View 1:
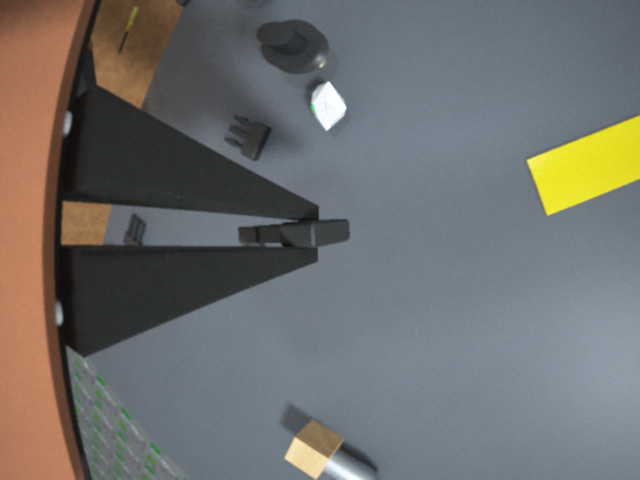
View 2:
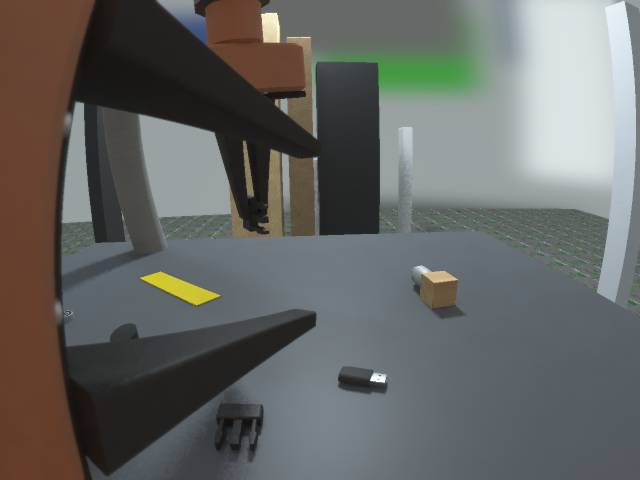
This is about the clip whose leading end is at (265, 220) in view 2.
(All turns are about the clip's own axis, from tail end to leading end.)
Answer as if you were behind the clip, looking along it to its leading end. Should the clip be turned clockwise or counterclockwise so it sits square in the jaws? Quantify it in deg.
Clockwise, 6 degrees
